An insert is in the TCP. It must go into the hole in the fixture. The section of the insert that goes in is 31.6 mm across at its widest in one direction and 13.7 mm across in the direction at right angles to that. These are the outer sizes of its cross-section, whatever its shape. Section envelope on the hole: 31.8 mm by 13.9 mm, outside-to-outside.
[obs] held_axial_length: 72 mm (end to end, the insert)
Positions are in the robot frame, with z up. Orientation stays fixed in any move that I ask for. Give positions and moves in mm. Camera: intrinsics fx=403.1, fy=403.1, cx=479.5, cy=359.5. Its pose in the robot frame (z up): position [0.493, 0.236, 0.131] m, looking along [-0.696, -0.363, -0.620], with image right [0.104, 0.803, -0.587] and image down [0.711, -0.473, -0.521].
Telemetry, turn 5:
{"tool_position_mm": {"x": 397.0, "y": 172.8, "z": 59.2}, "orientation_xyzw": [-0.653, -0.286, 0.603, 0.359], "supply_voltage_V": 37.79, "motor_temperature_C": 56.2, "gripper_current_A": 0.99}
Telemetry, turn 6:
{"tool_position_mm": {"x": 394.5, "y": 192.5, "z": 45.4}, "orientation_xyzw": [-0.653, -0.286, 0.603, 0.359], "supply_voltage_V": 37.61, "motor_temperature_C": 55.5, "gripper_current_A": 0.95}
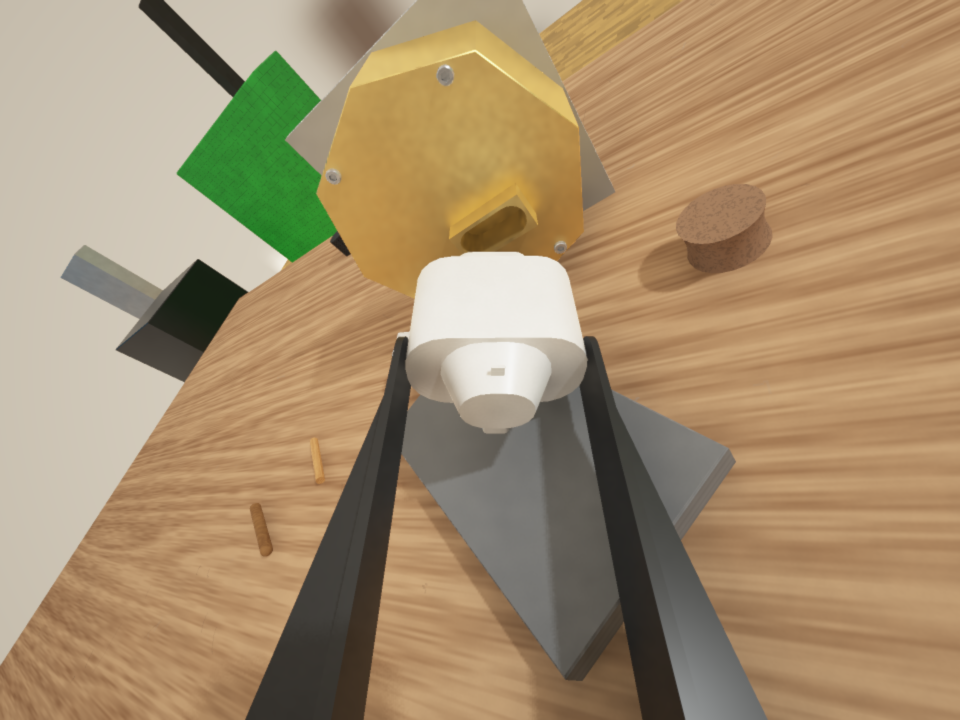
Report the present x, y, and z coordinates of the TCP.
{"x": 394.5, "y": 192.5, "z": 45.4}

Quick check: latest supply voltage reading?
37.61 V

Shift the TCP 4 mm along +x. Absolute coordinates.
{"x": 398.5, "y": 192.5, "z": 45.4}

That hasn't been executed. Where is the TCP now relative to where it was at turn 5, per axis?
{"x": -2.5, "y": 19.7, "z": -13.8}

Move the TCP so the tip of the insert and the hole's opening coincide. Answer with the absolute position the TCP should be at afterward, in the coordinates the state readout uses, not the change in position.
{"x": 378.7, "y": 198.1, "z": 49.1}
